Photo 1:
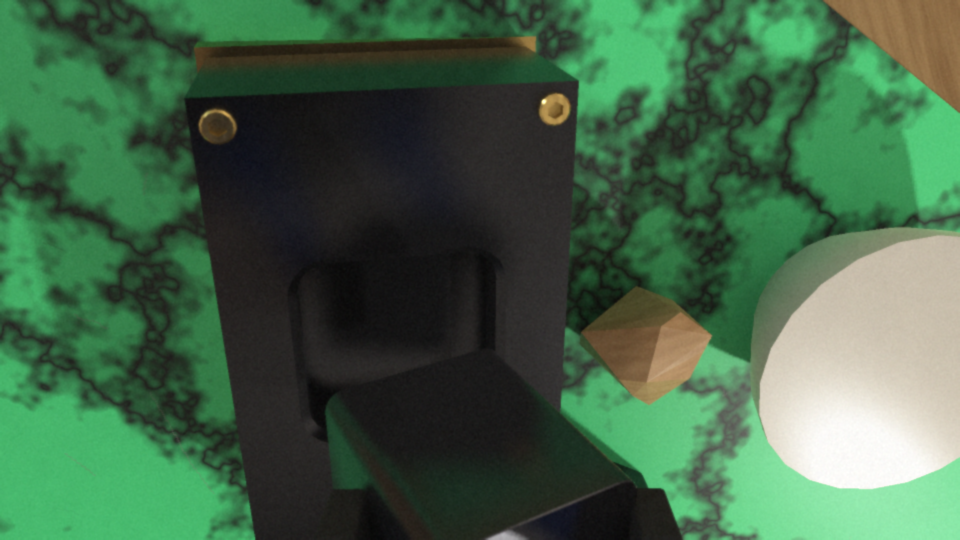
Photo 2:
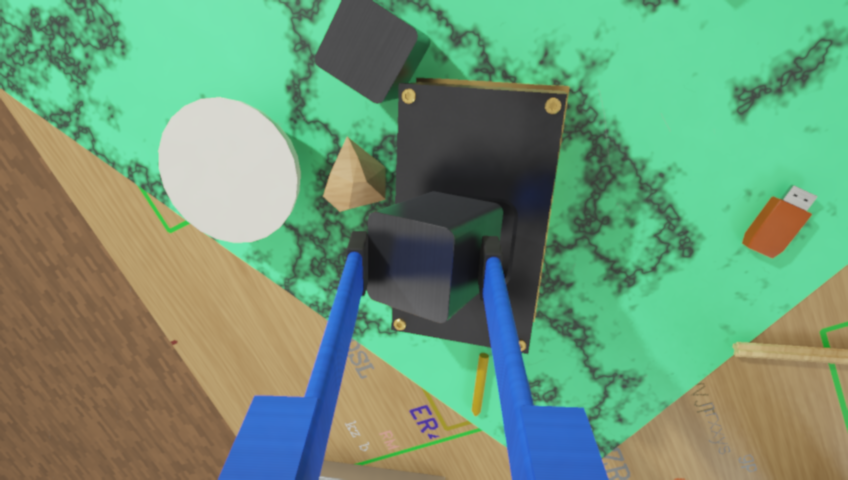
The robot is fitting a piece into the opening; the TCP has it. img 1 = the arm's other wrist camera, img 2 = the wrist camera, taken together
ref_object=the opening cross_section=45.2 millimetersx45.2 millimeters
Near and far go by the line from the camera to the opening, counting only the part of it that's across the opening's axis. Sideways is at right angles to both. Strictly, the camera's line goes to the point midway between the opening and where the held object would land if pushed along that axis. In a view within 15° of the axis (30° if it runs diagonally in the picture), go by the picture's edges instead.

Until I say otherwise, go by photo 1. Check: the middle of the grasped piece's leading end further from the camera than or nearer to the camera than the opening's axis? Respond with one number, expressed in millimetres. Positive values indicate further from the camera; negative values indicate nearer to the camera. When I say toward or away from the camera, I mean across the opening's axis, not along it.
+10

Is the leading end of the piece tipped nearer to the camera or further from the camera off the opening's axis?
Nearer

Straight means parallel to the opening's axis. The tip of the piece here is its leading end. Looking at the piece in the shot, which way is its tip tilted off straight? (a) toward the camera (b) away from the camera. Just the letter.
a

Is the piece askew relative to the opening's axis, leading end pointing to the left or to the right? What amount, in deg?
Left, 16.7°

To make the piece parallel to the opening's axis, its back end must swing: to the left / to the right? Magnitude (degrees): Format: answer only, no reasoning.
Left, 16.7°
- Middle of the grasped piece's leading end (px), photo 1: (418, 444)
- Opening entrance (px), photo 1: (402, 349)
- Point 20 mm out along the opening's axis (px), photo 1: (414, 398)
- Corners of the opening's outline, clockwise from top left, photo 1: (293, 270), (498, 252), (496, 417), (312, 440)
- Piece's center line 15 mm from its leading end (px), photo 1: (450, 486)
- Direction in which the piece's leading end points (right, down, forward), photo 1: [-0.49, -0.39, 0.78]
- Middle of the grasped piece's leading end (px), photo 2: (460, 237)
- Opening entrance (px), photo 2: (466, 241)
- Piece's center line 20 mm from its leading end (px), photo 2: (440, 248)
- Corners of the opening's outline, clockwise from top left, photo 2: (426, 194), (515, 204), (505, 287), (422, 274)
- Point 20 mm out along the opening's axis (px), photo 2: (460, 254)
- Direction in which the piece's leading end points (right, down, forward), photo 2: [0.51, -0.25, 0.82]
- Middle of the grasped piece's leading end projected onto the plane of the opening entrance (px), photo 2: (468, 223)
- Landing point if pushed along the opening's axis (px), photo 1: (404, 385)

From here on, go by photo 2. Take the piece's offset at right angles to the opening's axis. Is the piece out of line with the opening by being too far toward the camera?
Yes

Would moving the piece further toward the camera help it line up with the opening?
No
